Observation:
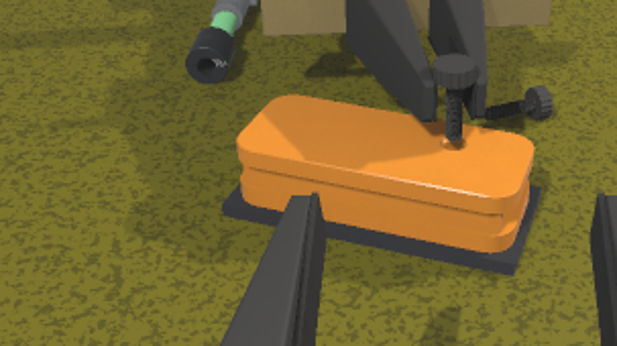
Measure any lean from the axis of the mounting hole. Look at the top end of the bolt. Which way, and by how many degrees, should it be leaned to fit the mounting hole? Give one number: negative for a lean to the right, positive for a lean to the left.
-3°

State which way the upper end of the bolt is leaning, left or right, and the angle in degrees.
Left, 3 degrees
